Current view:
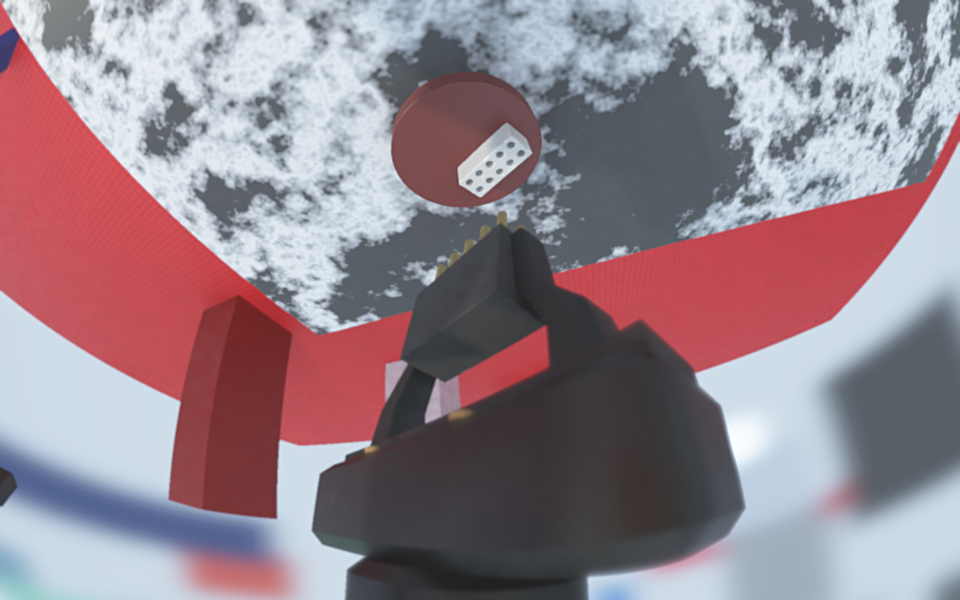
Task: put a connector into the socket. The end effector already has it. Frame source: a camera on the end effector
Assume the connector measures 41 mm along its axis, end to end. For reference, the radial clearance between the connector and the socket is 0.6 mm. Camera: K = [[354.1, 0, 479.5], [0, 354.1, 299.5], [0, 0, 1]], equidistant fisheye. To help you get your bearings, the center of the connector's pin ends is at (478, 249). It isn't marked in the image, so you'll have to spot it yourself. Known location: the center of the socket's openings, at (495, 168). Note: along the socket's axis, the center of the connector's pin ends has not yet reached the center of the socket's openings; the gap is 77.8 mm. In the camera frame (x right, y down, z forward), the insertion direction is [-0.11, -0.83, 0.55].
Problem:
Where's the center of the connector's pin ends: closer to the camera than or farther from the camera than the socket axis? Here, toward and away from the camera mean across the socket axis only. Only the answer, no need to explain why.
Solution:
Closer
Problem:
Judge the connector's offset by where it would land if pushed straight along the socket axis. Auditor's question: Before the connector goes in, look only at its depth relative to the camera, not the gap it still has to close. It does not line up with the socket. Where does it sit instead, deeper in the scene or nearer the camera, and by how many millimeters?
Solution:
Nearer the camera, 24.1 mm
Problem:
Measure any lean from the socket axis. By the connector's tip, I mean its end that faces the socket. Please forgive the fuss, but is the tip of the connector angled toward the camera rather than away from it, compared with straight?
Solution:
No
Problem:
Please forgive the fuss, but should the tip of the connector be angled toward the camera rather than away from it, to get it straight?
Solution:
Yes
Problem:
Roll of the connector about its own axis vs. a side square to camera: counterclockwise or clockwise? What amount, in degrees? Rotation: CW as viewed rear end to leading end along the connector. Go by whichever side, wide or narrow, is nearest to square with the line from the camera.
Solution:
Clockwise, 35 deg
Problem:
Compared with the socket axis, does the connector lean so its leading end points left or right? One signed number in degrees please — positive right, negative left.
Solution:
9
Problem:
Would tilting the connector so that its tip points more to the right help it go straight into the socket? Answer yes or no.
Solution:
no
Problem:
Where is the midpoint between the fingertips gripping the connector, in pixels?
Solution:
(473, 281)
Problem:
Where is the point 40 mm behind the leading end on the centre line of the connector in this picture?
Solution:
(466, 342)
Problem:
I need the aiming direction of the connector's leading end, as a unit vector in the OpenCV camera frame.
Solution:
[0.08, -0.72, 0.69]
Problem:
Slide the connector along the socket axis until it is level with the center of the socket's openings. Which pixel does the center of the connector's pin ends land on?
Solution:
(462, 136)
